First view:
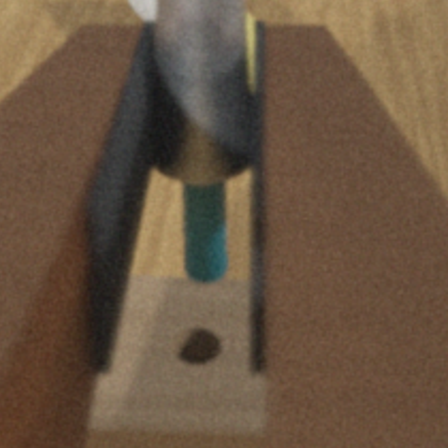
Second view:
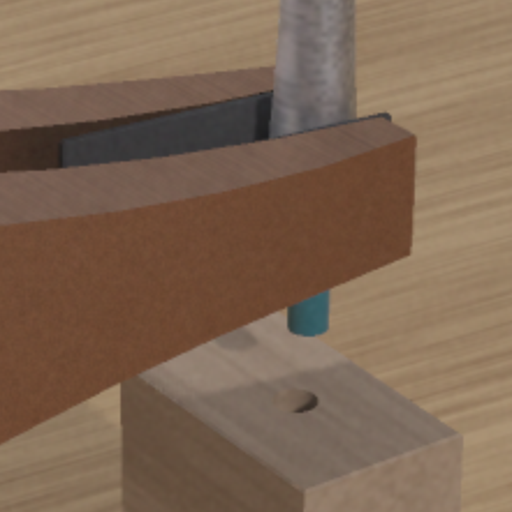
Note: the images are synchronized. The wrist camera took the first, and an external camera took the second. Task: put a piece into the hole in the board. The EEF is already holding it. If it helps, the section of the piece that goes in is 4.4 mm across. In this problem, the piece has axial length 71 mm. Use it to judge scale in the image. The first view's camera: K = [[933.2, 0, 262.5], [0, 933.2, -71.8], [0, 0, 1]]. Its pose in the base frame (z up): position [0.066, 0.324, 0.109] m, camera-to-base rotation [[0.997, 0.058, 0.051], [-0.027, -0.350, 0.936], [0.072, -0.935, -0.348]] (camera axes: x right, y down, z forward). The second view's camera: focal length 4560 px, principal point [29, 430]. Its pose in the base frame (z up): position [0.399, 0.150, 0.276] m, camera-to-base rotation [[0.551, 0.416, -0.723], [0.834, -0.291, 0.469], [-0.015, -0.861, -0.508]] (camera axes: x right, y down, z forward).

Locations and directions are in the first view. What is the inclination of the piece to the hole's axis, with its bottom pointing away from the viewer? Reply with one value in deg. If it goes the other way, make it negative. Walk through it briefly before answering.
Bottom at [205, 270]
20 mm back along its center line: [202, 89]
If it were straight, that would be at [216, 96]
The difference has a component of 7.2 px away from the viewer
At about 5.52 px/mm, that's 7.2 / 5.52 = 1.3 mm
Its rear end leans asin(1.3 / 20) = 4° that way, so its bottom points toward the viewer
=> -4
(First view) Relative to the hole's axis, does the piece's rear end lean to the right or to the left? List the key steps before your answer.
Bottom at [205, 270]
20 mm back along its center line: [202, 89]
If it were straight, that would be at [216, 96]
The difference has a component of 15.2 px to the left
At about 10.71 px/mm, that's 15.2 / 10.71 = 1.4 mm
Its rear end leans asin(1.4 / 20) = 4° that way, so its bottom points to the right
=> Left
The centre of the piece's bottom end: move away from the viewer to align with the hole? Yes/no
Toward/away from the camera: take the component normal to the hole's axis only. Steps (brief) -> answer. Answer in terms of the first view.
The first view: bottom at [205, 270], hole at [197, 345]
The second view: bottom at [307, 328], hole at [295, 400]
Let g be the gap along the axis, d the offset away from the first view's camera, and s the offset to the right in the first view
s ≈ 0.4 mm
In the first view it looks 6.9 mm out along the axis: 0.71 g + 0.7 d = 6.9
In the second view it looks 1.2 mm across the axis (right is positive): 0.81 d + 0.59 s = 1.2
Solving: g = 8.5 mm, d = 1.2 mm
=> No
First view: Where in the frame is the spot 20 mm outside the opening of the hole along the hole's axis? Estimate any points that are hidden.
[207, 181]
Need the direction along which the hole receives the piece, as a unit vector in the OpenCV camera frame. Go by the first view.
[-0.07, 0.93, 0.35]
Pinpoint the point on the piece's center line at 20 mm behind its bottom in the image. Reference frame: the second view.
[313, 150]
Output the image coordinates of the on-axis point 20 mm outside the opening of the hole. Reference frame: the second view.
[297, 233]
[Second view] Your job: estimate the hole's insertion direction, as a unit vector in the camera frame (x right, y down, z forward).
[0.02, 0.86, 0.51]
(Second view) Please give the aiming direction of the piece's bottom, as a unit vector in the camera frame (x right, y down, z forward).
[0.00, 0.91, 0.42]
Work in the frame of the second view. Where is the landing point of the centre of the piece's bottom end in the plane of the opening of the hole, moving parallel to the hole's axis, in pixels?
[306, 399]
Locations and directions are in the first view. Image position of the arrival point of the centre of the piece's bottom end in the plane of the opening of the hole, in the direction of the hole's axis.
[201, 337]
